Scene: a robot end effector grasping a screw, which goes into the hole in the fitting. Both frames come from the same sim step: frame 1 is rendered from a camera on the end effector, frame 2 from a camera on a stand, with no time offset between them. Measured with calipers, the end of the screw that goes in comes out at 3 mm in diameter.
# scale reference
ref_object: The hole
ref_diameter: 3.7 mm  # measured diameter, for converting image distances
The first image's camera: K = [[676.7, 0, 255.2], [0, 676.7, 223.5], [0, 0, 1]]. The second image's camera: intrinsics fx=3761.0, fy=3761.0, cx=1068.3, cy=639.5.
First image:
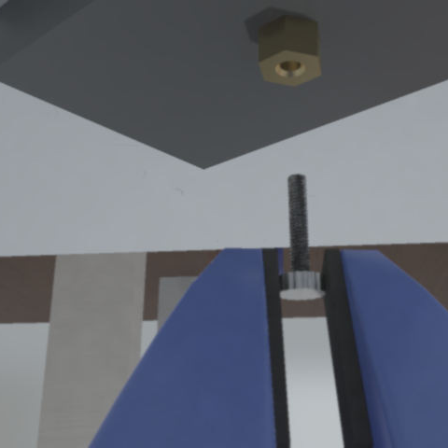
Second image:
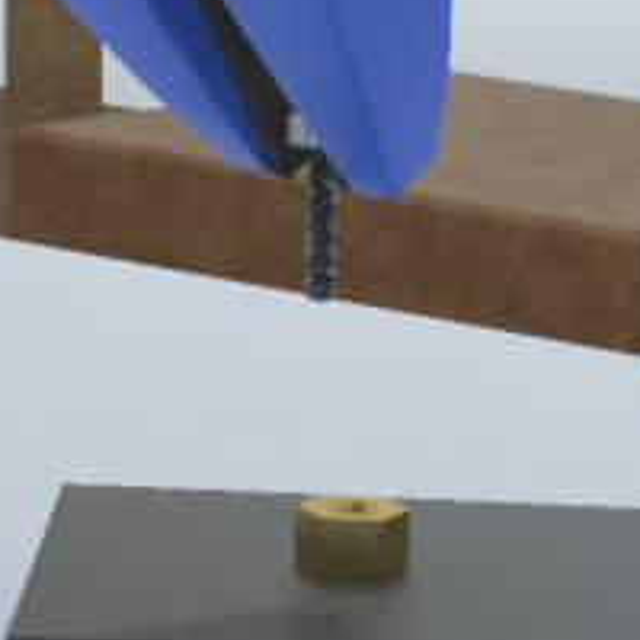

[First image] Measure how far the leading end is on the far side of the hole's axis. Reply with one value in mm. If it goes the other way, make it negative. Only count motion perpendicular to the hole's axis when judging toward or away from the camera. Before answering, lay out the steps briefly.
The first image: leading end at [296, 177], hole at [290, 69]
The second image: leading end at [320, 299], hole at [353, 507]
Let g be the gap along the axis, d the offset away from the first image's camera, and s the offset to the right in the first image
s ≈ 0.8 mm
In the first image it looks 16.2 mm out along the axis: 0.85 g + 0.53 d = 16.2
In the second image it looks -3.9 mm across the axis (right is positive): 0.62 d - 0.79 s = -3.9
Solving: g = 22.3 mm, d = -5.3 mm
Answer: -5.3
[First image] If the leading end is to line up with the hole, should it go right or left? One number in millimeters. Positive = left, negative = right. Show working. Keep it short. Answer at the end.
Leading end at [296, 177], hole at [290, 69]
Gap along the axis ≈ 22.5 mm
Pushed straight in, it lands at [294, 51]
Its miss has a component of 4.5 px right
Scale that way ≈ 5.95 px/mm
Offset = 4.5 / 5.95 = 0.8 mm
Answer: 0.8
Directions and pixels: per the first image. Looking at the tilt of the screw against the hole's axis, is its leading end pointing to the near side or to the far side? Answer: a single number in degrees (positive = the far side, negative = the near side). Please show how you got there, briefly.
If it were straight, the screw would be seen about 67° from end-on
It's seen about 67° from end-on
Its rear end leans 67 - 67 = 0°
Answer: 0
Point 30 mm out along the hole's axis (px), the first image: [292, 234]
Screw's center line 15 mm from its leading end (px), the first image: [300, 271]
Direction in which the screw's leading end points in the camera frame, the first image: [-0.01, -0.94, 0.33]
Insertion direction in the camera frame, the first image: [0.00, -0.95, 0.32]
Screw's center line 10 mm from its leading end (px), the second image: [321, 200]
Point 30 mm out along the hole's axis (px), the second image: [363, 221]
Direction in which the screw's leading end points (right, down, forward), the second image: [-0.07, 0.96, 0.27]
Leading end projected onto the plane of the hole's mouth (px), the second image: [313, 515]
